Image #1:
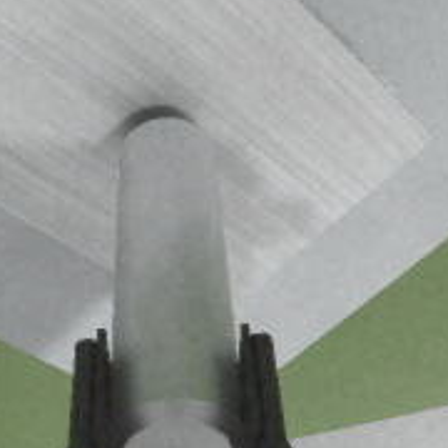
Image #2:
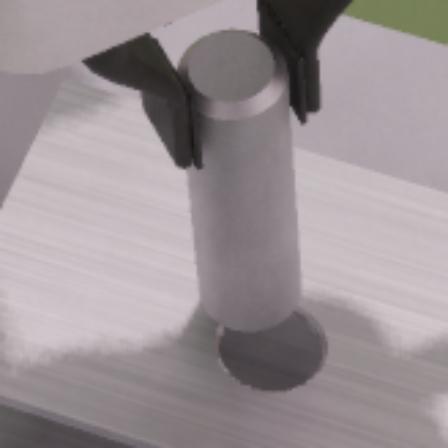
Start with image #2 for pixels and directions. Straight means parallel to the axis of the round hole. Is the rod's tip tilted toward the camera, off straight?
No.
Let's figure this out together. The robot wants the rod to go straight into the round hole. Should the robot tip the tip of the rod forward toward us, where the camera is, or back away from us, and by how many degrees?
Forward toward us, 4 degrees.
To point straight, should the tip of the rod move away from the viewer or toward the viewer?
toward
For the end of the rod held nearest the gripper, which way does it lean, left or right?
left
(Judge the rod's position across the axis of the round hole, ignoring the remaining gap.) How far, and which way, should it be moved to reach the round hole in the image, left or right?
4 mm right
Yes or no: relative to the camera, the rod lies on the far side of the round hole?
Yes
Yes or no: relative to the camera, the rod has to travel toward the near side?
Yes
